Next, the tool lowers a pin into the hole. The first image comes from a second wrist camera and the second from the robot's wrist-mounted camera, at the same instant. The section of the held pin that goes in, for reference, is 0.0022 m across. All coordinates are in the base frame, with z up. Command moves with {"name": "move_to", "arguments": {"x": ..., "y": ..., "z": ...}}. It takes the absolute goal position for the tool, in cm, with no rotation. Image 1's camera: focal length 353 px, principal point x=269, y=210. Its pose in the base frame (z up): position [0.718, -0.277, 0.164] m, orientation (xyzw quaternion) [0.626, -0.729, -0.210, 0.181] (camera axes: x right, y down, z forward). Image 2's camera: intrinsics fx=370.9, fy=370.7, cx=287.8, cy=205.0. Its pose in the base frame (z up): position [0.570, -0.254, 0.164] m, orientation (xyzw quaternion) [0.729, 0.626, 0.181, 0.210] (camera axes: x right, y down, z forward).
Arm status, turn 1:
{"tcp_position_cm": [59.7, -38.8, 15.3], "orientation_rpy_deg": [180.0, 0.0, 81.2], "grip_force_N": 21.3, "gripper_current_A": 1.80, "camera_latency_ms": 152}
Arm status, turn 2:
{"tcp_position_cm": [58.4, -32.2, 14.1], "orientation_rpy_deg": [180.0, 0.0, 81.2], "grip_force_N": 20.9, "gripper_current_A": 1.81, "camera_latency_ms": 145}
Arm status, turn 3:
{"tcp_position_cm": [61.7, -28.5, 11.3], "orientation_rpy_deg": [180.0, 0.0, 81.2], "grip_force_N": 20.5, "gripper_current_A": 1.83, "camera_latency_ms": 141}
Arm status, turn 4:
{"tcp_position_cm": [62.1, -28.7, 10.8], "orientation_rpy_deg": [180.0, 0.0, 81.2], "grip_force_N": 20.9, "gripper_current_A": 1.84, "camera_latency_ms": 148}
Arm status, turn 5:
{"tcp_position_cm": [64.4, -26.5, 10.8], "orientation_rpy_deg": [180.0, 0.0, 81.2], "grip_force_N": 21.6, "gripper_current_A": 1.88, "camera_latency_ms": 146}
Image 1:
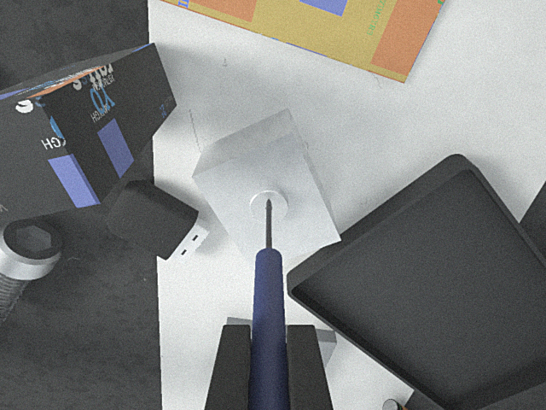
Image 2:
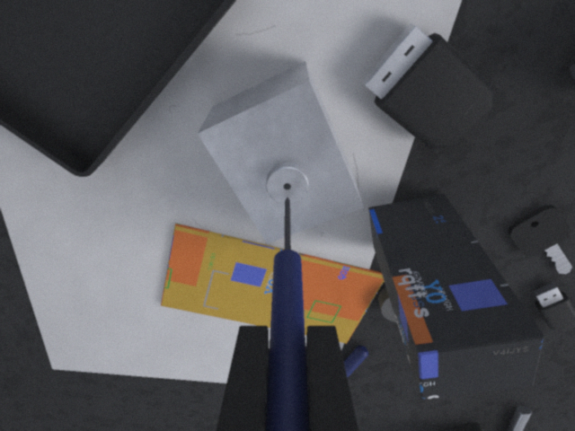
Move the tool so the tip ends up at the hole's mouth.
{"name": "move_to", "arguments": {"x": 63.9, "y": -26.4, "z": 10.8}}
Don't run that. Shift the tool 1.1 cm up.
{"name": "move_to", "arguments": {"x": 64.4, "y": -26.5, "z": 11.9}}
